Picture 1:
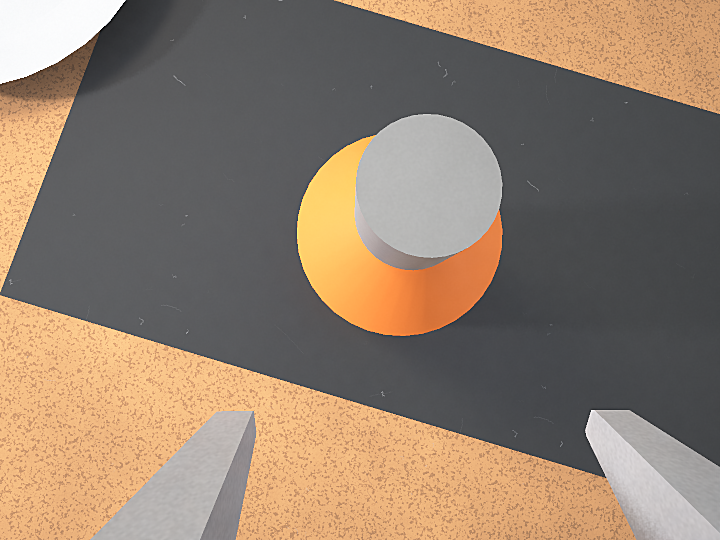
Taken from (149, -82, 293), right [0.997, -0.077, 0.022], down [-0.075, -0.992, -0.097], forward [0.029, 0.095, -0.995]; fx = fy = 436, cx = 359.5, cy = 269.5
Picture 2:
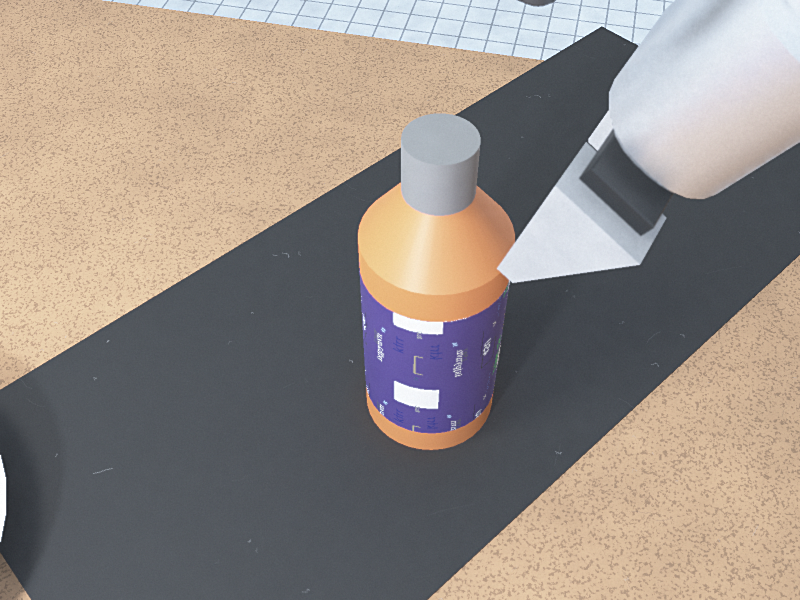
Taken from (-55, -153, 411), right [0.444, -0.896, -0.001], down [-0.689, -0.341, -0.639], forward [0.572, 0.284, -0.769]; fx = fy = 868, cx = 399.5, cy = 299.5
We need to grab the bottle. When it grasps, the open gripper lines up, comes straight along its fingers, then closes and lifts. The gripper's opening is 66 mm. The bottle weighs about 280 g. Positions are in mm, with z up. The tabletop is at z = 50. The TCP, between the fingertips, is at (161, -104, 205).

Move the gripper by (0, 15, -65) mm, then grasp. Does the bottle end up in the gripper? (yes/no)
no

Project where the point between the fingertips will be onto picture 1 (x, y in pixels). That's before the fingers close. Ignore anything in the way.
(388, 331)

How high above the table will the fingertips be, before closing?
90 mm

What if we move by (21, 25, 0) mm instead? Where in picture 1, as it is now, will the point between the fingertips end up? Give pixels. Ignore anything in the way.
(513, 287)
